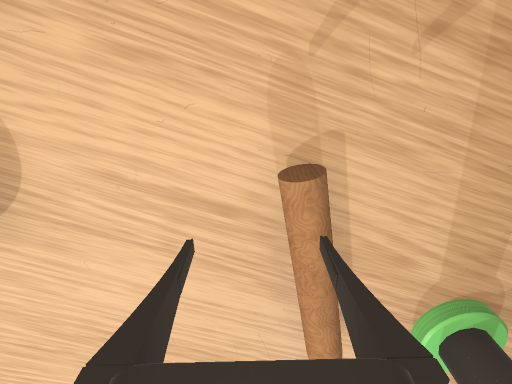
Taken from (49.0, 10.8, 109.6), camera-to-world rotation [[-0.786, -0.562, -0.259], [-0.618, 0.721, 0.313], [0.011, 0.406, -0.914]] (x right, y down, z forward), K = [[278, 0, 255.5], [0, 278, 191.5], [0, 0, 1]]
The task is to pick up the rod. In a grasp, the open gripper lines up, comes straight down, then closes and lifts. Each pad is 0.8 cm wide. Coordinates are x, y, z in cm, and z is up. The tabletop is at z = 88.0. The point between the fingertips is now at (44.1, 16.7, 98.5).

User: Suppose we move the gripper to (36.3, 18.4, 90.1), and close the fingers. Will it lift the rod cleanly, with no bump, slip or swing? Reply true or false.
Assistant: true

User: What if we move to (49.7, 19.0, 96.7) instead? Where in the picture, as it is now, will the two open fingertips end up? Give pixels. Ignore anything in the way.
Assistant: (84, 199) and (201, 196)

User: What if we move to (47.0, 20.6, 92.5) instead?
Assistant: (144, 210) and (231, 208)

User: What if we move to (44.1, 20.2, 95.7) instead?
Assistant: (172, 257) and (270, 255)

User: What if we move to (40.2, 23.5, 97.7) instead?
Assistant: (189, 342) and (286, 340)

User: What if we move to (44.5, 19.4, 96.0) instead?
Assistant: (170, 247) and (273, 245)

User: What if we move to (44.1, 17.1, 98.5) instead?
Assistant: (188, 251) and (313, 248)
